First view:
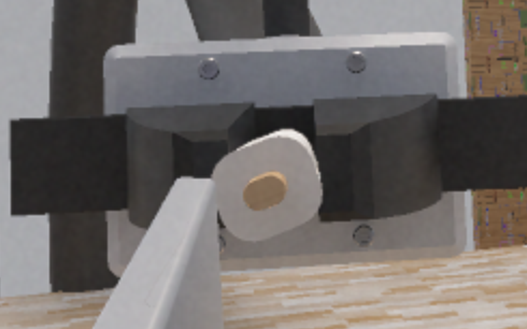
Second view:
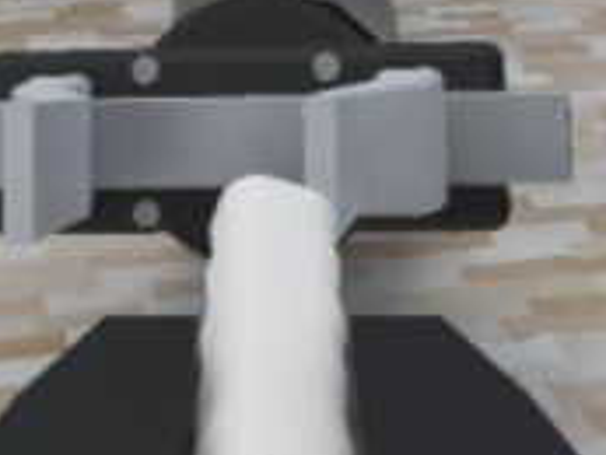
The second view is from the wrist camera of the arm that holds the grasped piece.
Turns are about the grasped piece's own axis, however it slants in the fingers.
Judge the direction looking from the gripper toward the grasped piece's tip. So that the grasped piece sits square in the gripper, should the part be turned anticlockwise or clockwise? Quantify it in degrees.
Anticlockwise, 19°
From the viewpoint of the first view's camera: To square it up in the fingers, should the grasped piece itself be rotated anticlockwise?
No
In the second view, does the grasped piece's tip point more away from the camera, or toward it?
Away
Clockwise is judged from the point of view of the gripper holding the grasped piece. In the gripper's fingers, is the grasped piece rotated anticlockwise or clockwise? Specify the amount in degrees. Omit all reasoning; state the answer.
Clockwise, 19°
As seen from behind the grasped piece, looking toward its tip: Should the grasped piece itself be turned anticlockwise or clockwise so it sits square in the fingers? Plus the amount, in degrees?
Anticlockwise, 19°
